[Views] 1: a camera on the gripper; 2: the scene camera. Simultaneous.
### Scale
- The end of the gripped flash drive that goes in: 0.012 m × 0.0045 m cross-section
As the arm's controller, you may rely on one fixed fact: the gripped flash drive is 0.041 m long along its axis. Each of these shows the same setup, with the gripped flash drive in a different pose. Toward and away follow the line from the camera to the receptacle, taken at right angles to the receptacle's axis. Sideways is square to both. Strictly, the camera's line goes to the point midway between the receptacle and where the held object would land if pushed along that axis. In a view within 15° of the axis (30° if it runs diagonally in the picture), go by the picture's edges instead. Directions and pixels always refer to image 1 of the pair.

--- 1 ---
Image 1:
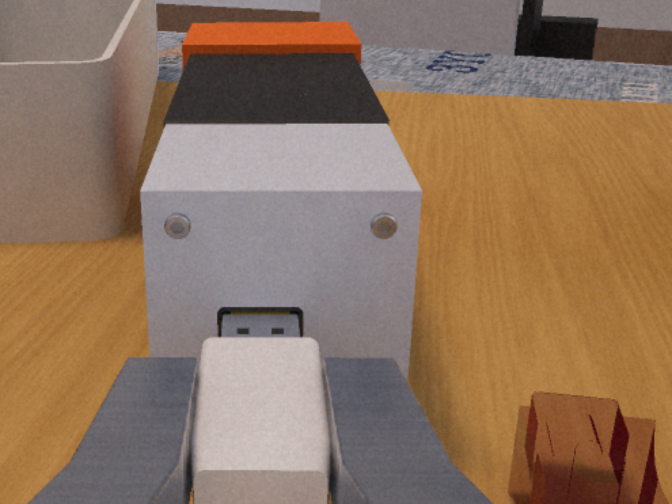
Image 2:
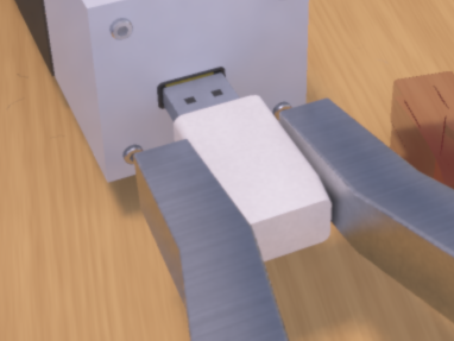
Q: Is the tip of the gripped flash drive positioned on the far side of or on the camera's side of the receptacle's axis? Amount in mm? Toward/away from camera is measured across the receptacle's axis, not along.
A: 0.0 mm

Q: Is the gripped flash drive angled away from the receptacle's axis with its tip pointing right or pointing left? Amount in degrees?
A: 0°

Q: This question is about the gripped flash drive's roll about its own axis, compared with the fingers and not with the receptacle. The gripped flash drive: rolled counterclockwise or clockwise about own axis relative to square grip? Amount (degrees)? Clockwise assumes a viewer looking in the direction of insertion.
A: 0°

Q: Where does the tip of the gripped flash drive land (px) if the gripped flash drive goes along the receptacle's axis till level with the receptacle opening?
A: (260, 324)

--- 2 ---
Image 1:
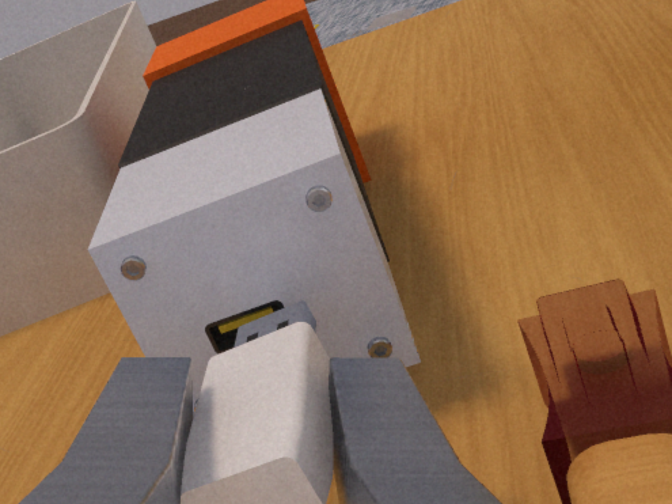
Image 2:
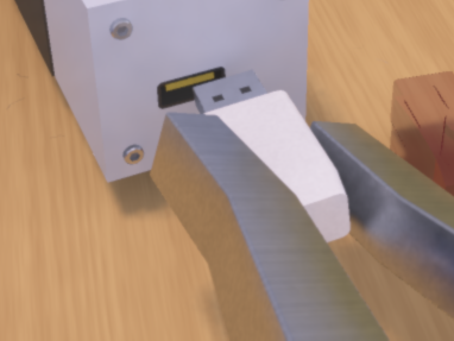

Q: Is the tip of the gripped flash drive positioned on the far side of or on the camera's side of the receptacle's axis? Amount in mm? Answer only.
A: 2.5 mm to the camera's side

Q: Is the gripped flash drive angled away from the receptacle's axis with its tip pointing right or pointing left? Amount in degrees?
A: 6° right

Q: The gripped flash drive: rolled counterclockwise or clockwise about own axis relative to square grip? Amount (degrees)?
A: 28° counterclockwise

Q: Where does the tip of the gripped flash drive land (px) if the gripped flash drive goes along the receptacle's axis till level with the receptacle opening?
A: (276, 313)

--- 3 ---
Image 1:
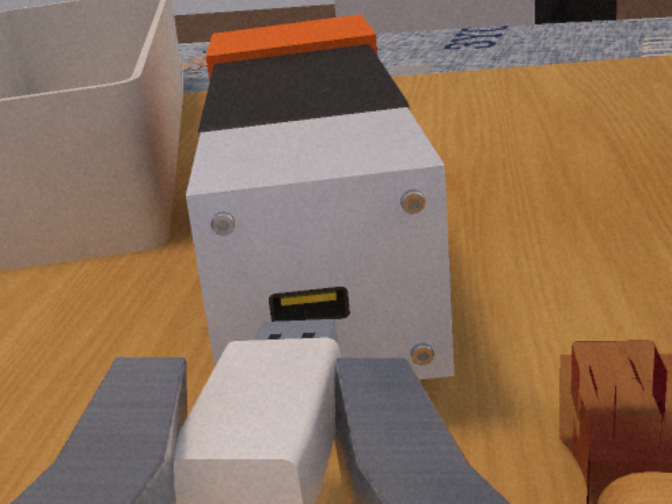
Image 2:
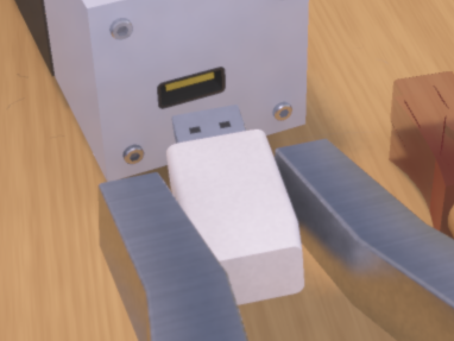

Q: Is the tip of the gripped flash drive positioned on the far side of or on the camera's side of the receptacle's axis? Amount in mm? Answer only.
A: 1.7 mm to the camera's side

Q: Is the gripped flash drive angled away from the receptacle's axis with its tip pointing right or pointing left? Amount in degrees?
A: 12° right

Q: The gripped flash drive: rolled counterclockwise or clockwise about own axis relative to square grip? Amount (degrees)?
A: 9° counterclockwise

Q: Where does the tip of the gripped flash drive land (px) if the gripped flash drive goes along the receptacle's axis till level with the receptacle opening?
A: (297, 298)

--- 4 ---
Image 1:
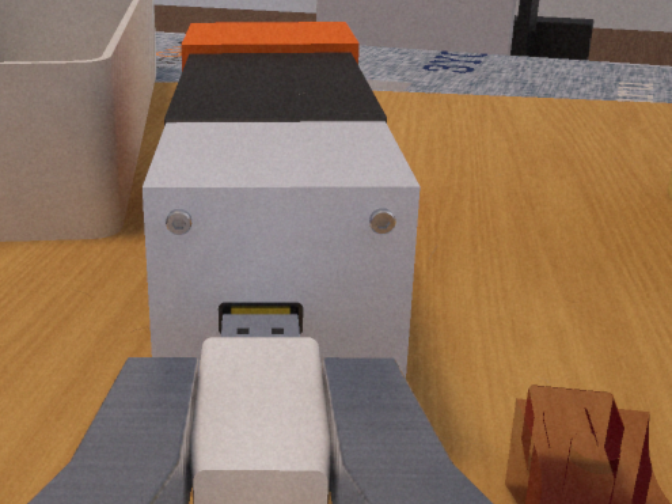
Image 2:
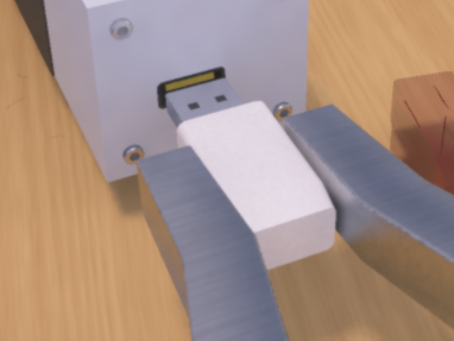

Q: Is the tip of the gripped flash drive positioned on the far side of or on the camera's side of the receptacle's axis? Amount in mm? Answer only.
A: 0.1 mm to the camera's side

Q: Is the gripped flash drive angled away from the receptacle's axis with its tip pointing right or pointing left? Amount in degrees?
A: 0°

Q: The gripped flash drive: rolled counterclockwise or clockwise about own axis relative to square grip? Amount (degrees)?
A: 0°

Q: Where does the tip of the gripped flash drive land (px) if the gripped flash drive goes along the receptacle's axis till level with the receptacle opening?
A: (260, 318)

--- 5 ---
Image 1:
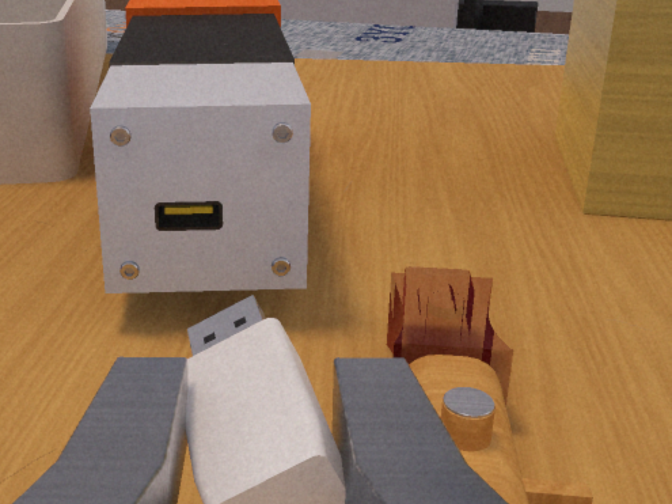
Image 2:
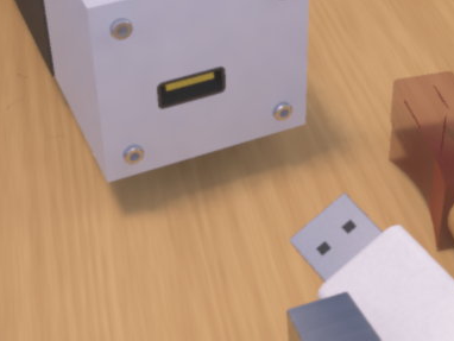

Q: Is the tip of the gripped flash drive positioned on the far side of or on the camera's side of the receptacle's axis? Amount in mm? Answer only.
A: 1.4 mm to the far side

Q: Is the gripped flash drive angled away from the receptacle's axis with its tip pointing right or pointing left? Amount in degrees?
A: 8° left

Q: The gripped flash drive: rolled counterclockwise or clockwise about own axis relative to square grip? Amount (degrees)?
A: 26° counterclockwise

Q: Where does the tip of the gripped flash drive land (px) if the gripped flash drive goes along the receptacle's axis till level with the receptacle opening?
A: (221, 222)

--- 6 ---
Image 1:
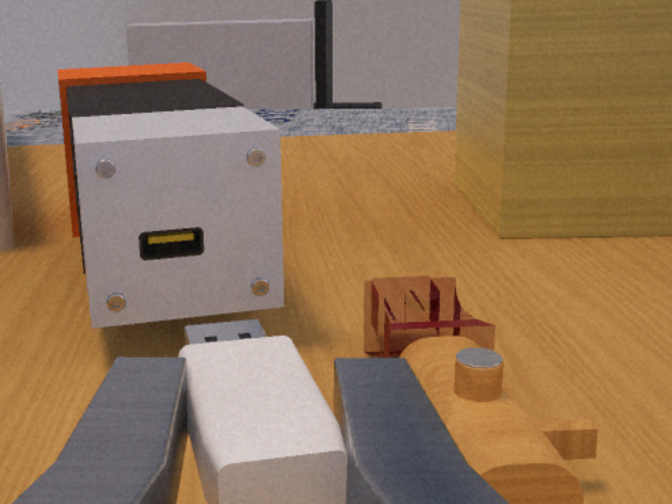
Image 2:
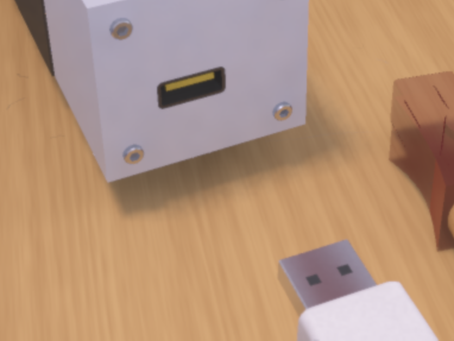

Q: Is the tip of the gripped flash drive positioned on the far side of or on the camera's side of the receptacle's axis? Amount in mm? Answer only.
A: 2.1 mm to the far side

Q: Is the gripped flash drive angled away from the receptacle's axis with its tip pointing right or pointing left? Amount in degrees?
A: 2° right

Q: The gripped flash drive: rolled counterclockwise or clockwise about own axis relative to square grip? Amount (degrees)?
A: 0°

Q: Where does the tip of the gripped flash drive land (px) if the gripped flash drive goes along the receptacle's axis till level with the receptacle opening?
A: (180, 249)
